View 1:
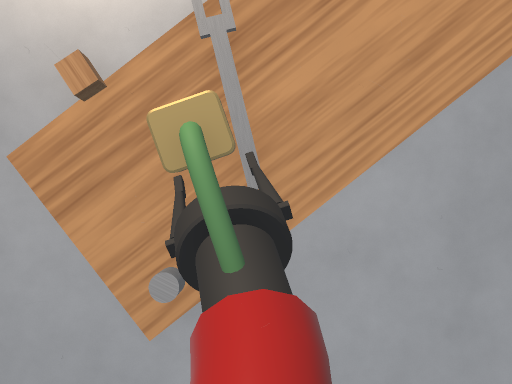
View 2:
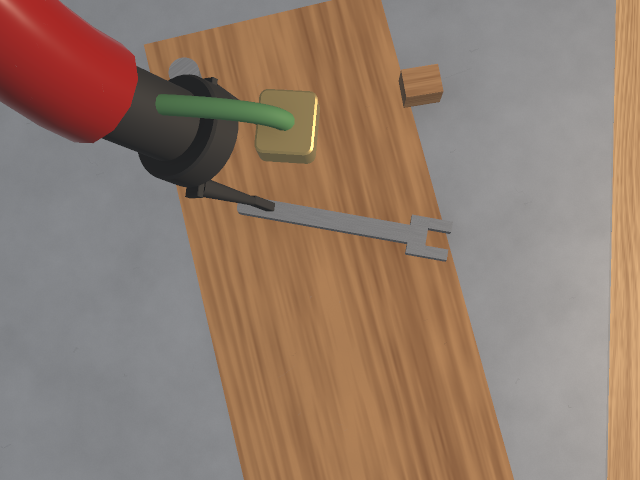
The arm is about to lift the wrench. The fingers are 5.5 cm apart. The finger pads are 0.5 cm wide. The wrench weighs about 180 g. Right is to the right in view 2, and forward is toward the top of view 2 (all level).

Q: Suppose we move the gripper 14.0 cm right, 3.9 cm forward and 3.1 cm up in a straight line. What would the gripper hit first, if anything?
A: Nothing
